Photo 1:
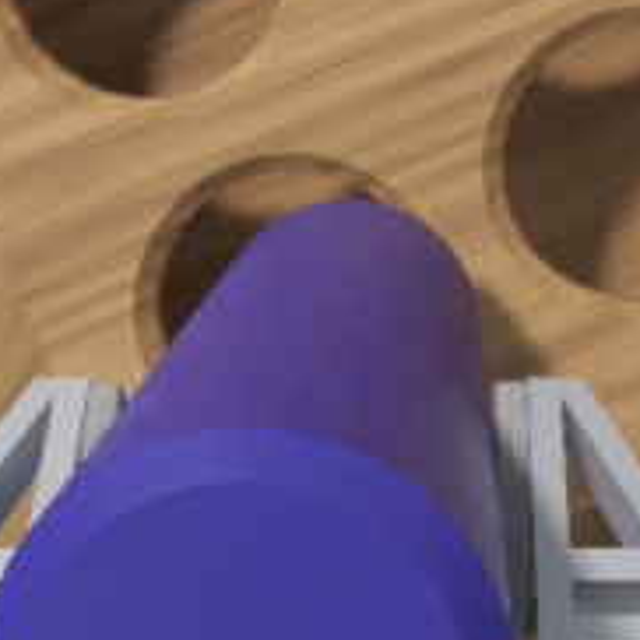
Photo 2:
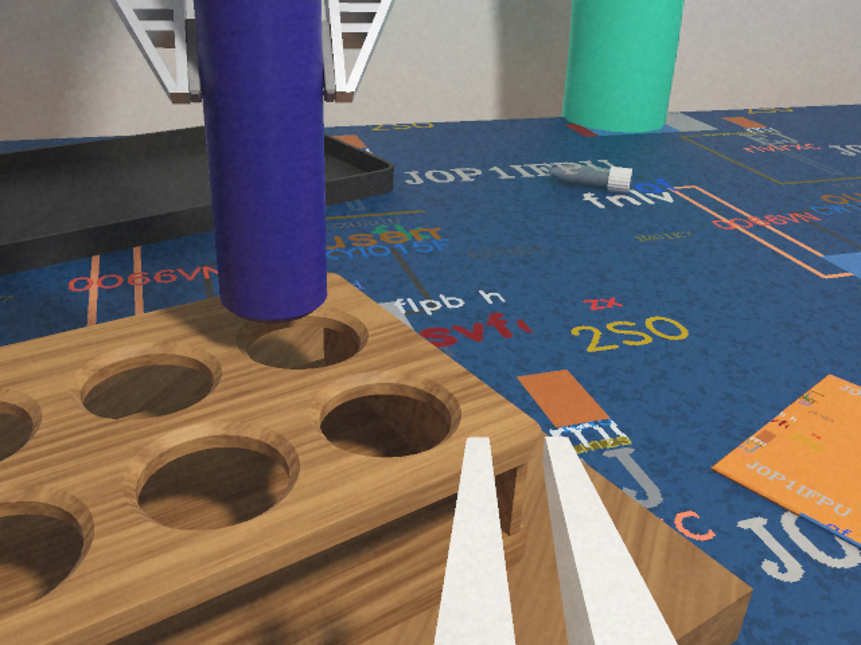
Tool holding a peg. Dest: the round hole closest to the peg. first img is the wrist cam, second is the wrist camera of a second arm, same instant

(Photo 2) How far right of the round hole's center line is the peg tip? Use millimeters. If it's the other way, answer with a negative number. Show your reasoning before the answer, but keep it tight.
Tip at (274, 302), round hole at (302, 335)
Gap along the axis ≈ 9.5 mm
Pushed straight in, it lands at (276, 337)
Its miss has a component of 26.2 px left
Scale that way ≈ 4.2 px/mm
Offset = 26.2 / 4.2 = 6.2 mm
Answer: -6.2
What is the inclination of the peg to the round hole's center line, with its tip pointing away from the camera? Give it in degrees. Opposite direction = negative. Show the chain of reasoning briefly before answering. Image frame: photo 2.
Tip at (274, 302)
50 mm back along its center line: (262, 85)
If it were straight, that would be at (262, 85)
The difference has a component of 0.0 px toward the camera
At about 1.06 px/mm, that's 0.0 / 1.06 = 0.0 mm
Its rear end leans asin(0.0 / 50) = 0° that way
Answer: 0
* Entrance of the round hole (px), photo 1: (292, 311)
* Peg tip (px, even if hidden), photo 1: (349, 325)
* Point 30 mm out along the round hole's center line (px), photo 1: (261, 376)
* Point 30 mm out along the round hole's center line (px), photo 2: (298, 218)
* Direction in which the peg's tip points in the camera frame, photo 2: [-0.04, 0.88, 0.47]
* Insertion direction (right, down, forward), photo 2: [-0.04, 0.88, 0.47]
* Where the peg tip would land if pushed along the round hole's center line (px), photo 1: (354, 307)
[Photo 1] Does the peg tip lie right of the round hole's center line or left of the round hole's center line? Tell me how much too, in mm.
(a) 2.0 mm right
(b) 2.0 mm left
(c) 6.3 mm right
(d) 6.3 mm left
c
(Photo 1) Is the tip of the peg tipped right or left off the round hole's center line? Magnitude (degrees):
0°
